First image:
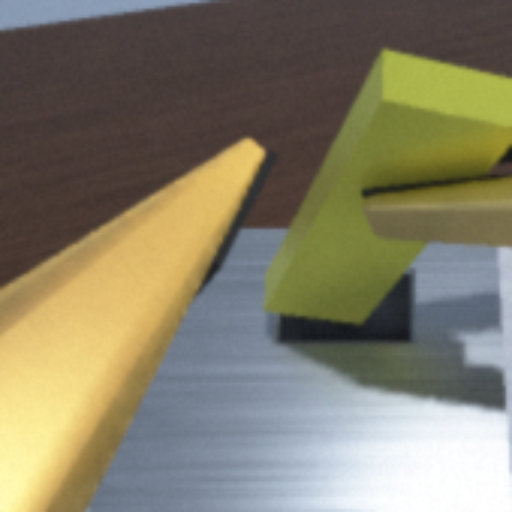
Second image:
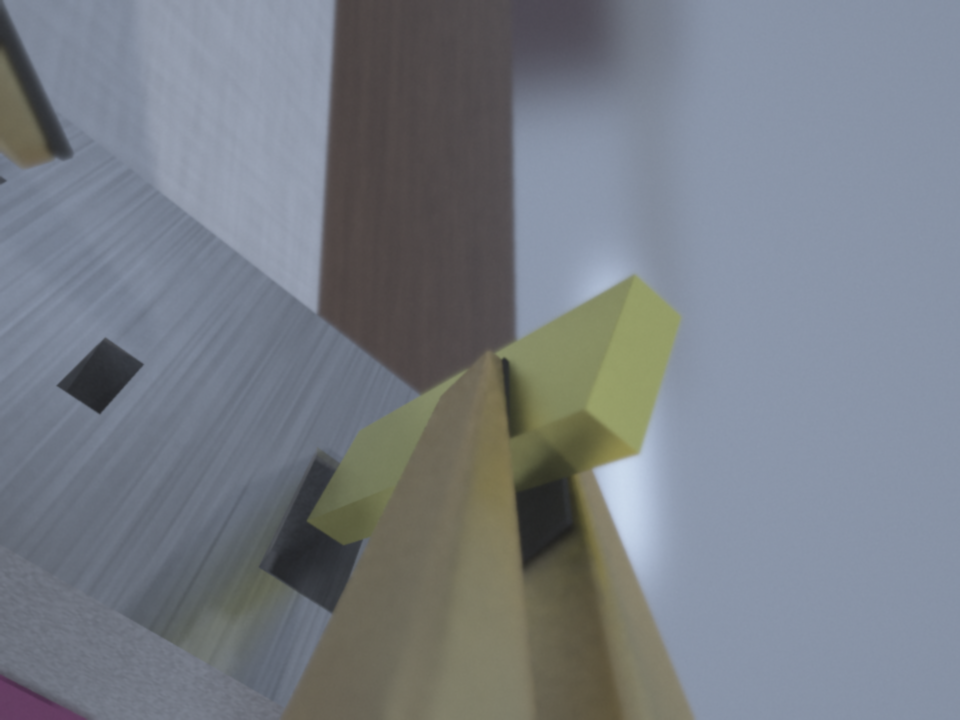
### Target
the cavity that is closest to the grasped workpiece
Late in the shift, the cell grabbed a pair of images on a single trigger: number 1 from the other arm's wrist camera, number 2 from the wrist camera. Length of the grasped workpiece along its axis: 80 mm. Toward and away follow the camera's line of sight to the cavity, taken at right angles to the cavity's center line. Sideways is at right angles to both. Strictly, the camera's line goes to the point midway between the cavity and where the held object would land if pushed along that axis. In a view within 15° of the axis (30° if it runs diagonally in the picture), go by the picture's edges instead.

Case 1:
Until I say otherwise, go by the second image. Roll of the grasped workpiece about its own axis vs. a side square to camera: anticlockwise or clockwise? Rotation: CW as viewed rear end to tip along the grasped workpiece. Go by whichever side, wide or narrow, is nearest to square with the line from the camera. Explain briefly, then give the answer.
Across its tip, its midline runs from (333, 473) to (368, 497)
Square to the camera, that would run from (343, 465) to (360, 506)
So it's rolled about 35° anticlockwise
Final answer: Anticlockwise

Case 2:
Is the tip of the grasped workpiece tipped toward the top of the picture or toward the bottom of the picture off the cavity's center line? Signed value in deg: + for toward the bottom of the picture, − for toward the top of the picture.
-7

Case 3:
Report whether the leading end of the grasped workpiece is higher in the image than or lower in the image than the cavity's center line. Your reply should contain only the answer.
Higher

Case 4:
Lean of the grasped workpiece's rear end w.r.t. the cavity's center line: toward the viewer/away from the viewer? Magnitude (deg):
Toward, 19 degrees

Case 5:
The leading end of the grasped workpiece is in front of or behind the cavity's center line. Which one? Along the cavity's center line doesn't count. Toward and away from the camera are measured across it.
Behind
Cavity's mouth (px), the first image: (345, 305)
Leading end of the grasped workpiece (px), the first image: (314, 299)
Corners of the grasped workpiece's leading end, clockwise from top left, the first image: (265, 274), (362, 287), (361, 324), (263, 311)
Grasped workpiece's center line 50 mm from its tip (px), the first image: (387, 190)
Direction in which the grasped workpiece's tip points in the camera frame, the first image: [-0.35, 0.38, 0.86]
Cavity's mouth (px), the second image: (328, 527)
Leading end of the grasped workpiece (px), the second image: (351, 486)
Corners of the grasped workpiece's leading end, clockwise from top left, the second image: (359, 430), (392, 454), (343, 545), (306, 521)
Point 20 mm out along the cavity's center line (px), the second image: (388, 481)
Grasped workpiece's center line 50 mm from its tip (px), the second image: (492, 423)
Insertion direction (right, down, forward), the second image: [-0.66, 0.54, 0.52]
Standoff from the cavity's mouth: 6.5 mm
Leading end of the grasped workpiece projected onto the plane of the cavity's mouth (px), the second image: (333, 500)
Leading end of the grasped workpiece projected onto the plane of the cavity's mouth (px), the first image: (316, 311)

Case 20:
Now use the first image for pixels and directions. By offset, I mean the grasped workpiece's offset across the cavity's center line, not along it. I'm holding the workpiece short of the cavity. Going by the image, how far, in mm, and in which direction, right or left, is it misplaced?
6.6 mm, left

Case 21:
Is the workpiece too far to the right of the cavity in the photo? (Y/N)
N
